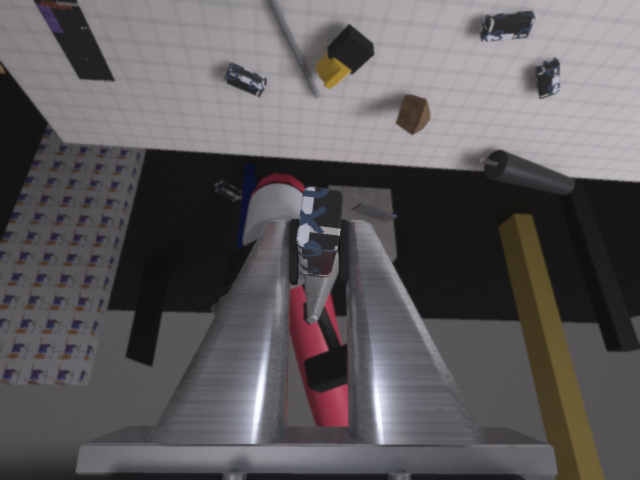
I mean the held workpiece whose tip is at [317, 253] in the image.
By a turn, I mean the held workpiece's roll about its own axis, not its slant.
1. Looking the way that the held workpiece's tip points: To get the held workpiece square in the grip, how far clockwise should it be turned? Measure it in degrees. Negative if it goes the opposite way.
-6
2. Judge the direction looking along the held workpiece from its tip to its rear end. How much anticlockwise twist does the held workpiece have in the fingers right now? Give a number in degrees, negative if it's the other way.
6
